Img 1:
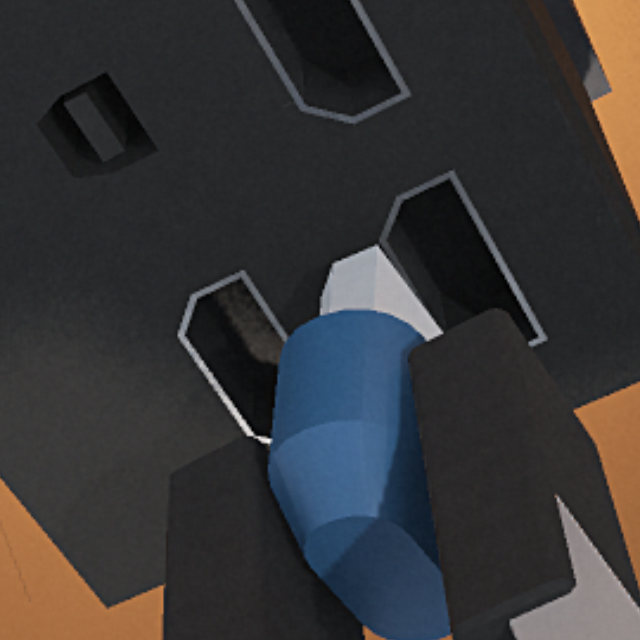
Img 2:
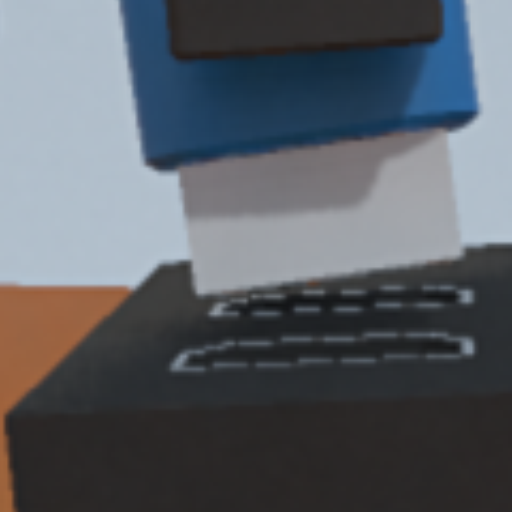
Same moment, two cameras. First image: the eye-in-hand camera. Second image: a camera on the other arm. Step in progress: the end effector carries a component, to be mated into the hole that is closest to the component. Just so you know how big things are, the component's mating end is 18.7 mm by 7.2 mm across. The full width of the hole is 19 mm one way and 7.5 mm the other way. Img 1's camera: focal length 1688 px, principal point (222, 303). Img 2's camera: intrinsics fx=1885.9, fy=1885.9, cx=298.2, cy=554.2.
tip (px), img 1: (394, 328)
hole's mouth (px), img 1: (457, 277)
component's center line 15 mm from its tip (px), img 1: (390, 454)
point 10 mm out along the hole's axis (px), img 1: (470, 341)
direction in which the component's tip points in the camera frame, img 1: [0.10, -0.67, 0.74]
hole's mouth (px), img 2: (324, 350)
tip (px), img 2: (330, 280)
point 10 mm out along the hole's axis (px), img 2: (315, 203)
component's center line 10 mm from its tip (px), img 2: (310, 138)
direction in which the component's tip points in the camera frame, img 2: [0.14, 0.98, 0.12]
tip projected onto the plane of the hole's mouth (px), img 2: (334, 333)
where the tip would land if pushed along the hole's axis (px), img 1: (391, 305)
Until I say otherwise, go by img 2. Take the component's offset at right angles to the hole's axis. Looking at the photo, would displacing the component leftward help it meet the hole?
Yes
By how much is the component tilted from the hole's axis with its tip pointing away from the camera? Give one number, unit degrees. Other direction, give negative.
-10
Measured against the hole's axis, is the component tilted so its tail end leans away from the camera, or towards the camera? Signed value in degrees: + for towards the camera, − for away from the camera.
-10
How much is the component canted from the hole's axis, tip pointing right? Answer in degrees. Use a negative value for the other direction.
+4
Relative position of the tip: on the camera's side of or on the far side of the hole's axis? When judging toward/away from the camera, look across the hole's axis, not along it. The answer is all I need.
far side
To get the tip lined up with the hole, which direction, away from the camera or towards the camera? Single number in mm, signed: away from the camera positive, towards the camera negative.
-6
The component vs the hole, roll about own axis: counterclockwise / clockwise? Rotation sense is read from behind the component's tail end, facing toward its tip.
counterclockwise
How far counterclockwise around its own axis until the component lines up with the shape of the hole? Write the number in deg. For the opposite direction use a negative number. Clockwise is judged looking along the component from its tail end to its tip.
-4
